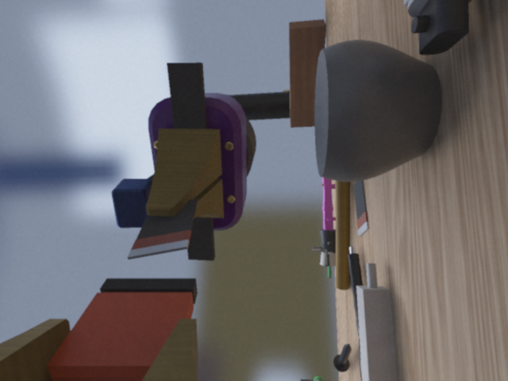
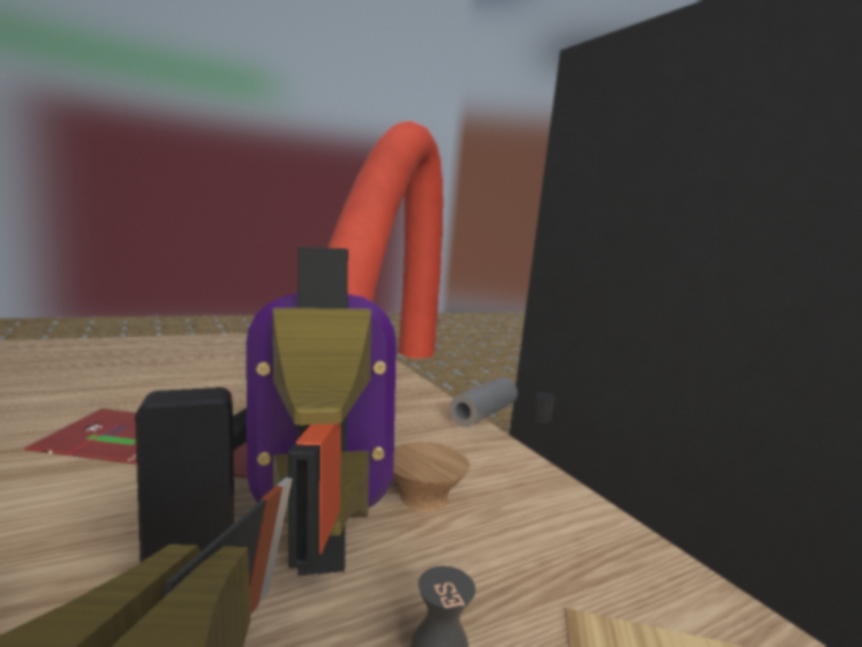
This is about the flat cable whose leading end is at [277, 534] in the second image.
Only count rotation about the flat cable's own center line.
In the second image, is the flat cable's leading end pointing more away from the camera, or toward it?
away
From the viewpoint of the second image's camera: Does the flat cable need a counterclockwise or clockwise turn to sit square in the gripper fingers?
counterclockwise
